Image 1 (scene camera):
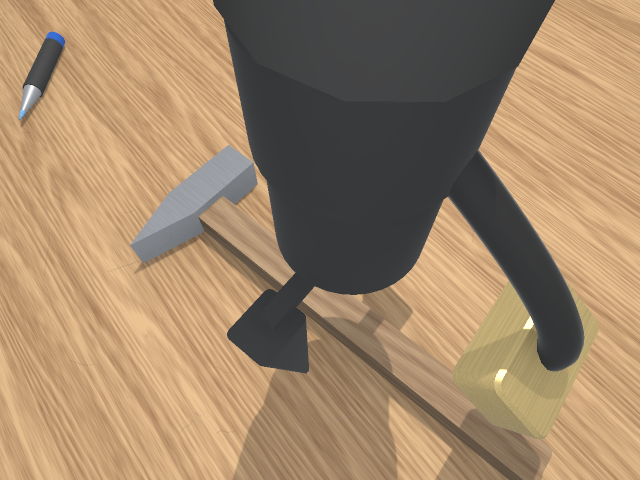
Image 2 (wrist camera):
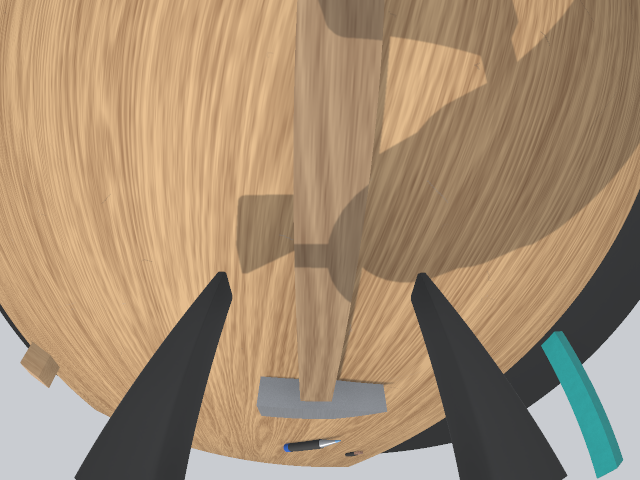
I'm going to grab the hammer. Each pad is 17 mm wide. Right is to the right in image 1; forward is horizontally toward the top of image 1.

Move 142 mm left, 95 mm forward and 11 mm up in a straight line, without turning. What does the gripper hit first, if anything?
The hammer
